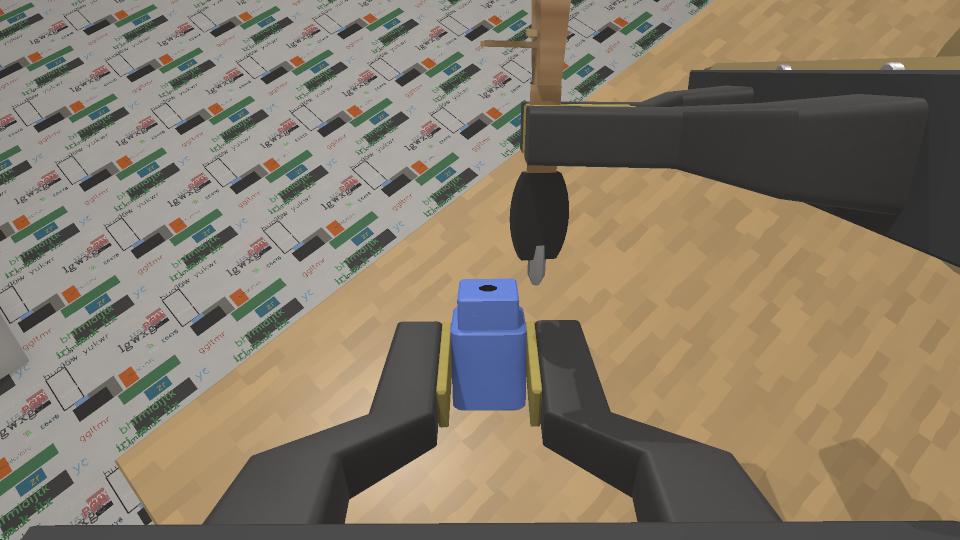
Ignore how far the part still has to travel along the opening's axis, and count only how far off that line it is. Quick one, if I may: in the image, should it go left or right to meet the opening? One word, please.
left
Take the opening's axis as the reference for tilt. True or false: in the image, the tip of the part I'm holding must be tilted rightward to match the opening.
True
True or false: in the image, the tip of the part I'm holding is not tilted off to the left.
False
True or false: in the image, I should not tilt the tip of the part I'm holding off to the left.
True
